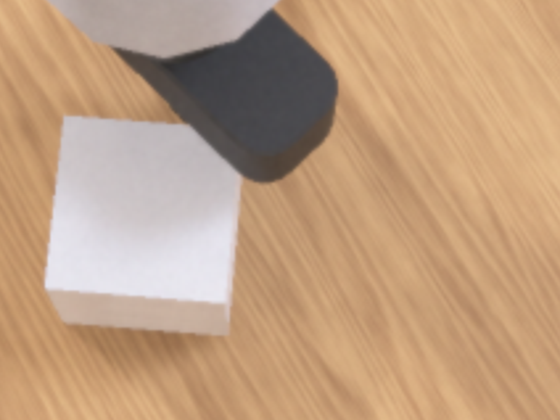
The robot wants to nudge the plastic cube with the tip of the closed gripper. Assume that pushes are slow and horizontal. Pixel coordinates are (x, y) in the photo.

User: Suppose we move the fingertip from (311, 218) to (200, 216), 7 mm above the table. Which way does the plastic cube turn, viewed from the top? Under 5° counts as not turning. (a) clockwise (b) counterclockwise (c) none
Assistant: b
